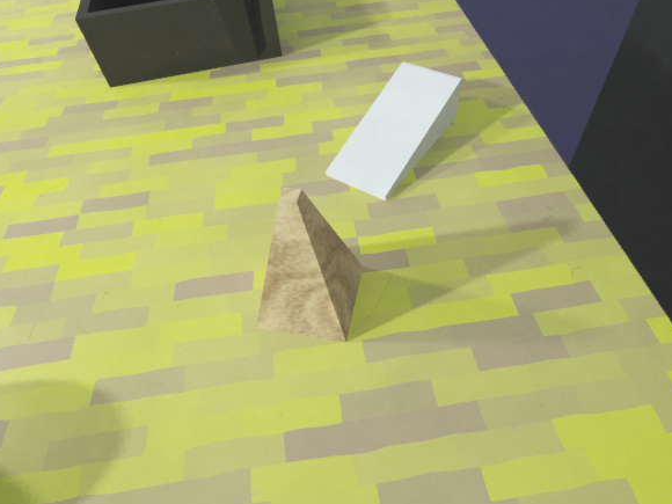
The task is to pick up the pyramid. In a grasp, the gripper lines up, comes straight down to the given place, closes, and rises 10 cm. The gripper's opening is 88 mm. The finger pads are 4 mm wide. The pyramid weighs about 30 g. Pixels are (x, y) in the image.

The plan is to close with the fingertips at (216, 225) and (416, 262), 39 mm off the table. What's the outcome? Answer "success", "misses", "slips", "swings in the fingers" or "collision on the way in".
success
